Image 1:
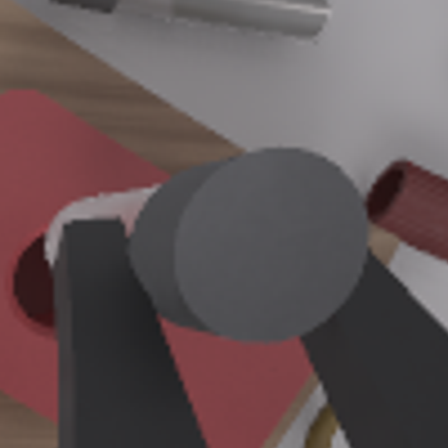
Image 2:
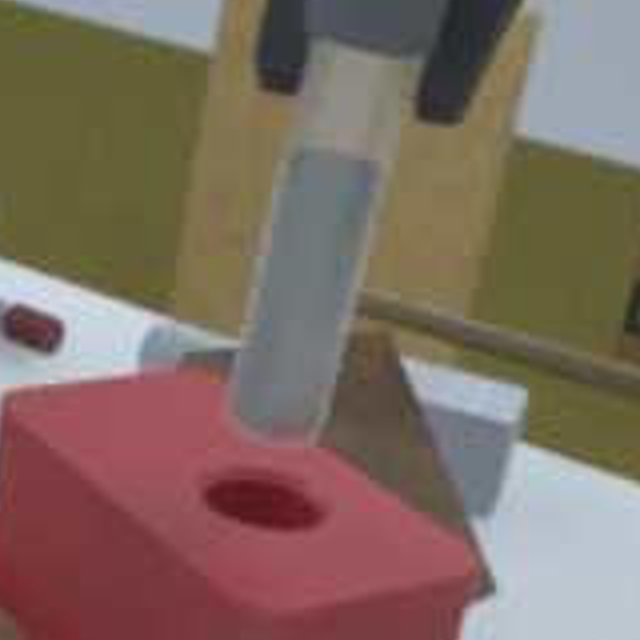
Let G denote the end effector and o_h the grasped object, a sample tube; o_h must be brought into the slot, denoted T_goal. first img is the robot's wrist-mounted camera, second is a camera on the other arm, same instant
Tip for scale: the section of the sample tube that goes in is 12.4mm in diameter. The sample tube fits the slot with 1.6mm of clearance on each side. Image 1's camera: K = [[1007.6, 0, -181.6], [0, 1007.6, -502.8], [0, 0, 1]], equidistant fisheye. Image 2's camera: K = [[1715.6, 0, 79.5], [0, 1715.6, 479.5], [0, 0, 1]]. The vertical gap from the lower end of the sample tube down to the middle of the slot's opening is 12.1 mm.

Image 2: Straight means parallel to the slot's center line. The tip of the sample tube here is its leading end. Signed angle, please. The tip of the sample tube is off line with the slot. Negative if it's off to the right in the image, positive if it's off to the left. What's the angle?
2°
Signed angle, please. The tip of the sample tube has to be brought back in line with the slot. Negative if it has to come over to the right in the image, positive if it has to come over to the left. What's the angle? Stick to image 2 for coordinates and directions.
-2°
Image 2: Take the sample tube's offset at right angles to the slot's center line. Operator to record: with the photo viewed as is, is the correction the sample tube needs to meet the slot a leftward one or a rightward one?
Rightward
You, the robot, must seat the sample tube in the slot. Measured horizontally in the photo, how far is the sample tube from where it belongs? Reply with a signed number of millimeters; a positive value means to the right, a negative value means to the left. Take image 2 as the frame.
-1.0 mm
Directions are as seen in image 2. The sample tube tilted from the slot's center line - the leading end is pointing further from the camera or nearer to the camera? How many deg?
1° further
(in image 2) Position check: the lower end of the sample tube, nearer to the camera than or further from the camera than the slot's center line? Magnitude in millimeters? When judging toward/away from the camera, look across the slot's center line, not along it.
5.5 mm nearer
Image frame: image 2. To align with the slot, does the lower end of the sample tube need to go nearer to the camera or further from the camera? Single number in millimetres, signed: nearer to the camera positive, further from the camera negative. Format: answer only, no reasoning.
-5.5
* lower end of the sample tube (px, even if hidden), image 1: (93, 242)
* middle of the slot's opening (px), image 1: (71, 279)
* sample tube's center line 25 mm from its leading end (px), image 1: (143, 244)
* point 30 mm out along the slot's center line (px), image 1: (135, 290)
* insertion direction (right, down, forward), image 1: [0.00, 0.65, 0.76]
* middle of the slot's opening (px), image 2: (264, 497)
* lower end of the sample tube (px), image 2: (270, 428)
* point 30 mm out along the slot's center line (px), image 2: (307, 281)
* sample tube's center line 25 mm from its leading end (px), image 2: (317, 239)
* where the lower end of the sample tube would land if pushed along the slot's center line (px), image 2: (253, 514)
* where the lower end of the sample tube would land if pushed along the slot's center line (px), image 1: (70, 241)
